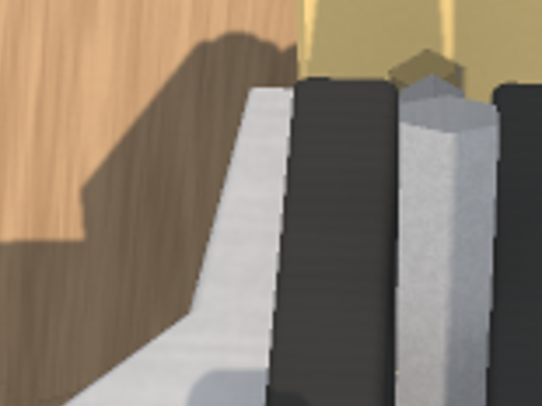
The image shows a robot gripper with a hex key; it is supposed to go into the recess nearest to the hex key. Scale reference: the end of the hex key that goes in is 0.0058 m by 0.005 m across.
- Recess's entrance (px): (428, 90)
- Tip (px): (431, 107)
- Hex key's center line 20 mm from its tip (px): (435, 209)
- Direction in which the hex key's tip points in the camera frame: [0.00, -0.46, 0.89]
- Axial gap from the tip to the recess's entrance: 0.27 cm
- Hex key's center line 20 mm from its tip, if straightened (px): (456, 234)
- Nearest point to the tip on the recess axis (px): (430, 104)
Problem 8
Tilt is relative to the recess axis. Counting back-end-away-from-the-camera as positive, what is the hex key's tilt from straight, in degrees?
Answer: -6 degrees
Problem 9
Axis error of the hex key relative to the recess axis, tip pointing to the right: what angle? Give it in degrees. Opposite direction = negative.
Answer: +3
